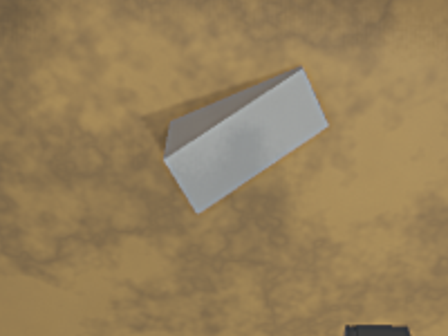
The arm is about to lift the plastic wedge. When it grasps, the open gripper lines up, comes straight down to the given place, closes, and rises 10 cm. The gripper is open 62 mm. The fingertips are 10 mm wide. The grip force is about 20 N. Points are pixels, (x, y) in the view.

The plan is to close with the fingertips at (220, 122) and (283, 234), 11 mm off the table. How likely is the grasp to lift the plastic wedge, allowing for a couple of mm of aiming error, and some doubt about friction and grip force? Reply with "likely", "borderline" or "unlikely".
unlikely
